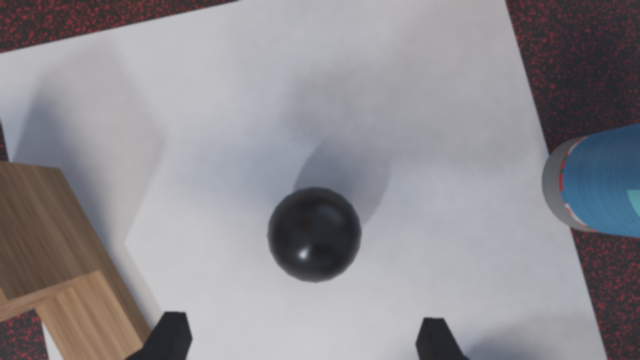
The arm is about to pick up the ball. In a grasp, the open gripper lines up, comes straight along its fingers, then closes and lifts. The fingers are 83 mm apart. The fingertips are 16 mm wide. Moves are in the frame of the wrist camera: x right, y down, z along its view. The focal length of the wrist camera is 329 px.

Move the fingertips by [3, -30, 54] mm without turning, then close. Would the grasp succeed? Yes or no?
Yes

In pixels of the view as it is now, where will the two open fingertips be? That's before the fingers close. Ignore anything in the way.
[236, 223] and [393, 228]

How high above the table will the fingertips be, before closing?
33 mm

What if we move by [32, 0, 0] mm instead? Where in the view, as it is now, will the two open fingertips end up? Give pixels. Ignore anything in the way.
[280, 326] and [507, 331]

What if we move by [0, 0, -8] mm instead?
[179, 337] and [426, 342]

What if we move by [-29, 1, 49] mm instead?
[171, 284] and [334, 288]

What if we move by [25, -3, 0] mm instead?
[258, 317] and [486, 322]

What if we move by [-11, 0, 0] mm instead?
[158, 326] and [388, 331]

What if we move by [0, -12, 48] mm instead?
[227, 260] and [390, 265]
